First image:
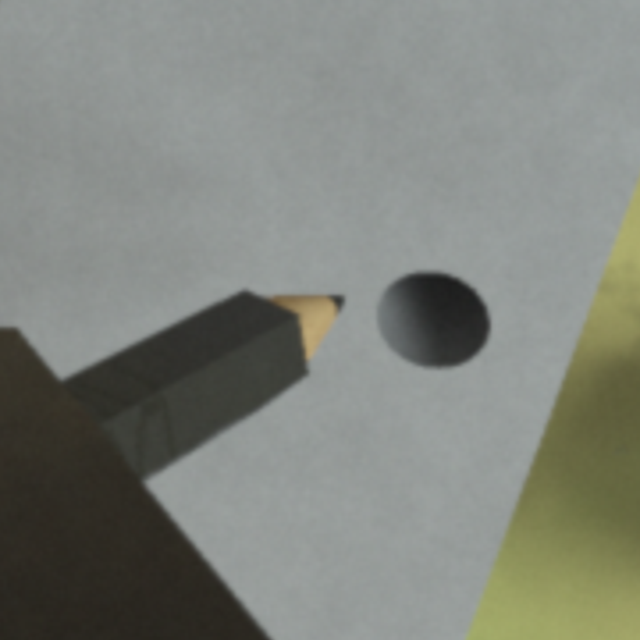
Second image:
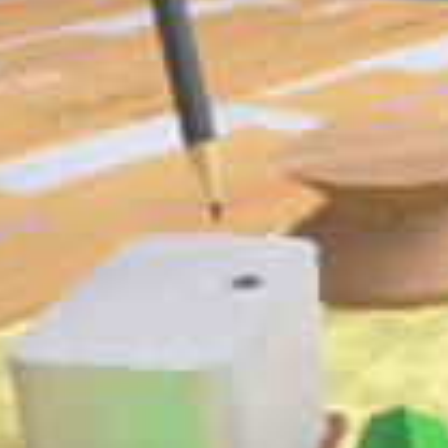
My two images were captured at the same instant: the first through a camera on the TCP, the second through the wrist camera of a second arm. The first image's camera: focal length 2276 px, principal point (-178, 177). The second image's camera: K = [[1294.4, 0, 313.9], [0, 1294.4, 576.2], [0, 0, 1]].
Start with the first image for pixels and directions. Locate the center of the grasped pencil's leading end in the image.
(340, 299)

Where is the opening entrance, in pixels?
(433, 320)

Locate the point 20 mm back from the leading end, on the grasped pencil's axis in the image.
(245, 353)

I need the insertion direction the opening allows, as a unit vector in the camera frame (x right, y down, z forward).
[0.37, -0.43, 0.83]

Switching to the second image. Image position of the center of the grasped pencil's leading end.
(219, 223)

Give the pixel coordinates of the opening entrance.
(244, 282)

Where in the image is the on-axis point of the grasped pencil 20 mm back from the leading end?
(198, 136)

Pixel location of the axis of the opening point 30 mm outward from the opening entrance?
(233, 154)

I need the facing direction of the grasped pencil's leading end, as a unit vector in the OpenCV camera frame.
[0.22, 0.94, 0.27]

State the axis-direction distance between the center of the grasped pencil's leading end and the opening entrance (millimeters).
12.2

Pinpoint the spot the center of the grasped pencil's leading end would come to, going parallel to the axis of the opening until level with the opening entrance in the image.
(223, 272)

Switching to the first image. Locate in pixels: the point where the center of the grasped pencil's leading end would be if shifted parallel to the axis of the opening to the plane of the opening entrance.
(367, 229)

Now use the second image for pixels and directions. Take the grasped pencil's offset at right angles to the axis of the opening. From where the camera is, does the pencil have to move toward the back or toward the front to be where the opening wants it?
front

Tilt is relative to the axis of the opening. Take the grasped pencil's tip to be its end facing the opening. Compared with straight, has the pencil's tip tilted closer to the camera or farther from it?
Closer to the camera.

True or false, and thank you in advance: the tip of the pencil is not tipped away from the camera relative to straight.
True

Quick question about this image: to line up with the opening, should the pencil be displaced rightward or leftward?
It should be displaced rightward.

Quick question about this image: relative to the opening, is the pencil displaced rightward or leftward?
It's displaced leftward.

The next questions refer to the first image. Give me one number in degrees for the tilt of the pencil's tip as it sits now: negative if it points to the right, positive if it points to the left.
-13°

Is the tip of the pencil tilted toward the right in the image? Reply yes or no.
yes
